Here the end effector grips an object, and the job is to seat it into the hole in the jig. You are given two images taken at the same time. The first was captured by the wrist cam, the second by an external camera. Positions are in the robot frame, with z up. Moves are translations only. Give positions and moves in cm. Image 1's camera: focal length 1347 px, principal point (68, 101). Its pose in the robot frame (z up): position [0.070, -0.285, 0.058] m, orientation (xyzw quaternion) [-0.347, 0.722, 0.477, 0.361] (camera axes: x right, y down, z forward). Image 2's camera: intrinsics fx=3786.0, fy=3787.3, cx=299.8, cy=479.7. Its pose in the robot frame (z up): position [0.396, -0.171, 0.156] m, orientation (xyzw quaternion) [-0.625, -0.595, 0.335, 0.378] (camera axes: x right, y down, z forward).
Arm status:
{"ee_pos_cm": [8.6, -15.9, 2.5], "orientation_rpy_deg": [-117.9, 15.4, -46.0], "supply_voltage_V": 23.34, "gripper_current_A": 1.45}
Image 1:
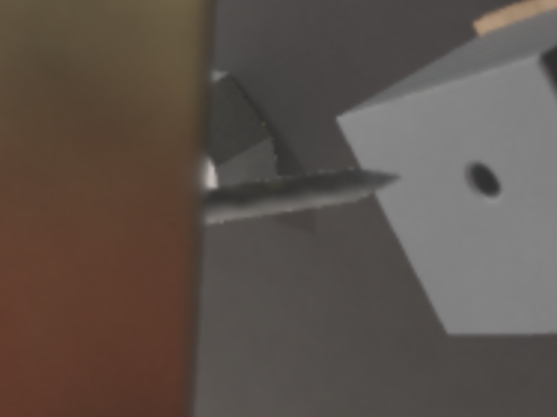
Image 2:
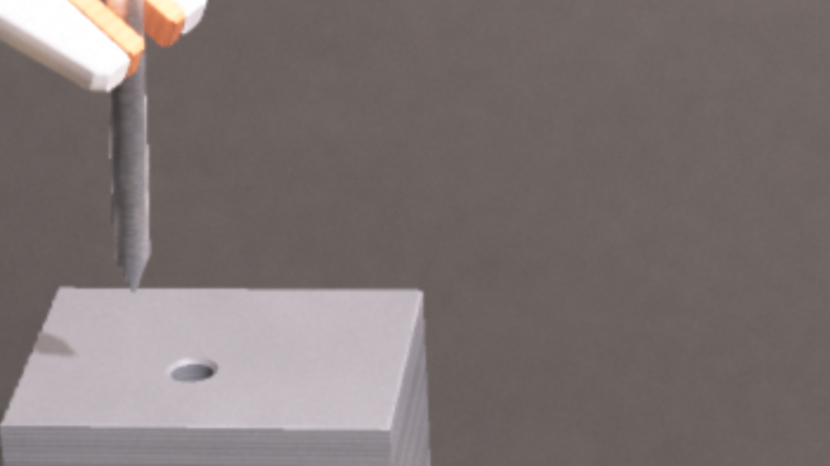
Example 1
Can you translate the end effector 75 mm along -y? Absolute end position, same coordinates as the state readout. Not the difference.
[8.6, -23.4, 2.5]
